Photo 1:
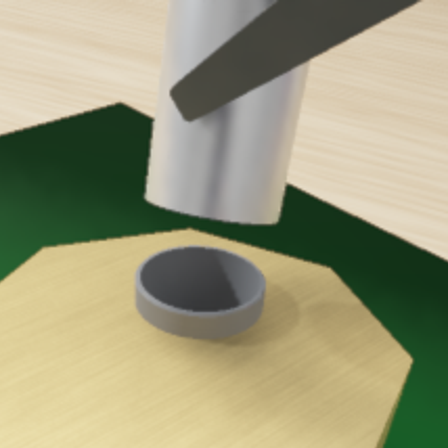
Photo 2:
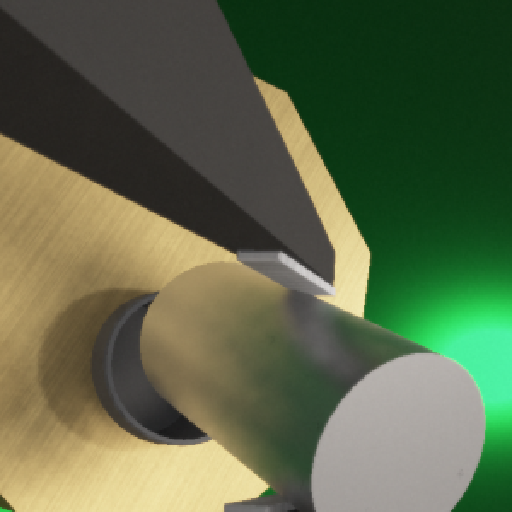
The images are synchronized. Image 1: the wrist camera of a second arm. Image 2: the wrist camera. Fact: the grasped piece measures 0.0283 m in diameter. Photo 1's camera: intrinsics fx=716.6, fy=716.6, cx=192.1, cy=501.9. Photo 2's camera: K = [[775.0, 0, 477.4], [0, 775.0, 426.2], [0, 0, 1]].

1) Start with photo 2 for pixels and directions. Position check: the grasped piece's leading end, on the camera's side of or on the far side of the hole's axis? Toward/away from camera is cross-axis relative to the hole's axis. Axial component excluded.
camera's side
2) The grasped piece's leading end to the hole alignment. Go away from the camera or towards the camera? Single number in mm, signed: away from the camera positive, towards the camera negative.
1.9
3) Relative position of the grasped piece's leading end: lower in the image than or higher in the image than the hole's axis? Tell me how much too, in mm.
4.5 mm higher
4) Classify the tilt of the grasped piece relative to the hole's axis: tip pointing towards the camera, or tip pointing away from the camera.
away
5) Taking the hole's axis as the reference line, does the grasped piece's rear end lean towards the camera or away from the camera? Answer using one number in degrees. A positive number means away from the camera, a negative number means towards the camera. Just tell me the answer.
-4
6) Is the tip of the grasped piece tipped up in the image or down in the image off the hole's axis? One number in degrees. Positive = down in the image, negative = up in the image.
-19
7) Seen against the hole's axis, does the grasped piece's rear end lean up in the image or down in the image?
down
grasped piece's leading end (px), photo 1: (212, 208)
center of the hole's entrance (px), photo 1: (200, 277)
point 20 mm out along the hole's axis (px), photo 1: (206, 193)
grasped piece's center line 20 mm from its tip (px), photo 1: (229, 101)
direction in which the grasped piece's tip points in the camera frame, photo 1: [-0.16, 0.86, 0.49]
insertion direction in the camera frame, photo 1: [-0.05, 0.67, 0.74]
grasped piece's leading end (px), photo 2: (220, 340)
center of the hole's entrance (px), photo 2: (185, 368)
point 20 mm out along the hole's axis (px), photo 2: (236, 365)
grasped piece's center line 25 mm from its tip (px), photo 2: (291, 384)
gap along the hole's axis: 19.1 mm
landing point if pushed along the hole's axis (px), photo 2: (173, 345)
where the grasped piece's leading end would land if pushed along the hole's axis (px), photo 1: (206, 289)
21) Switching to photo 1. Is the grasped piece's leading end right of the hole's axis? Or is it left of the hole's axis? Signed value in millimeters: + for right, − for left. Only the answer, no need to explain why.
1.4
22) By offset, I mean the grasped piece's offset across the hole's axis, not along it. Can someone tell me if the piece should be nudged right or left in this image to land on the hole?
It should be nudged left.
